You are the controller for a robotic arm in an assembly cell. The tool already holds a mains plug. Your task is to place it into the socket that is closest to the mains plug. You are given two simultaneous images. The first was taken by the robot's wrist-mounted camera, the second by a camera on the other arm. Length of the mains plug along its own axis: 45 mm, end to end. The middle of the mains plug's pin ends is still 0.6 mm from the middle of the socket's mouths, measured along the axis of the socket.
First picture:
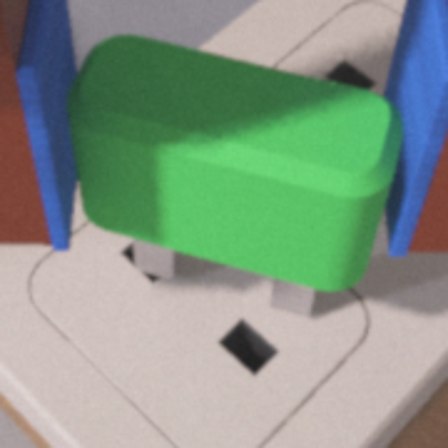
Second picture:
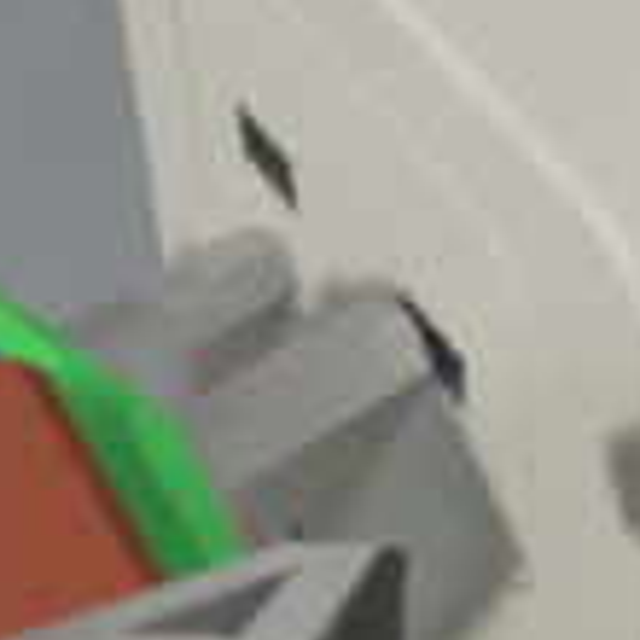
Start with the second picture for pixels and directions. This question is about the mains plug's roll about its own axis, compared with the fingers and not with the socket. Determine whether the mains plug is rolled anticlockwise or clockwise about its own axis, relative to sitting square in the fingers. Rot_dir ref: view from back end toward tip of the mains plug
clockwise
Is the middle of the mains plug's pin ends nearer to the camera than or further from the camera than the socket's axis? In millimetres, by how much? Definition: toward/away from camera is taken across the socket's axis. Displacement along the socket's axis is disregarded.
further, 4.5 mm
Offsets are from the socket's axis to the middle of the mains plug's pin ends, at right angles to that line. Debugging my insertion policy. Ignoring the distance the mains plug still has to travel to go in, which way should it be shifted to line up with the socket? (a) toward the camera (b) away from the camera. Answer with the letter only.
a
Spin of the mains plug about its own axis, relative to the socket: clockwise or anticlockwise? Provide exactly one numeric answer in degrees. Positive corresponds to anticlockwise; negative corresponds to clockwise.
27
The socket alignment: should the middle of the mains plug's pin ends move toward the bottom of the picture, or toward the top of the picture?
up
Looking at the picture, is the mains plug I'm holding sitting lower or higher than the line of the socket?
lower
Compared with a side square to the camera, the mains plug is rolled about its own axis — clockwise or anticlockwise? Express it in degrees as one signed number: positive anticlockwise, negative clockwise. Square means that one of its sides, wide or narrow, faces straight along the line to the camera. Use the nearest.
-25
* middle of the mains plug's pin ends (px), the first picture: (224, 284)
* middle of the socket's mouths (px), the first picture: (197, 300)
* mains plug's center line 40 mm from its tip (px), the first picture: (233, 124)
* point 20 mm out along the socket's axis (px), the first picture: (194, 240)
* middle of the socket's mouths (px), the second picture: (347, 251)
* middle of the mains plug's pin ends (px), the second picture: (335, 289)
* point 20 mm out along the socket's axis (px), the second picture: (92, 375)
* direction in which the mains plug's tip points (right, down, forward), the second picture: [0.80, -0.51, 0.32]
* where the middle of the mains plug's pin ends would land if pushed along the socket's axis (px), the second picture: (342, 285)
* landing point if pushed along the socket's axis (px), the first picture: (224, 286)
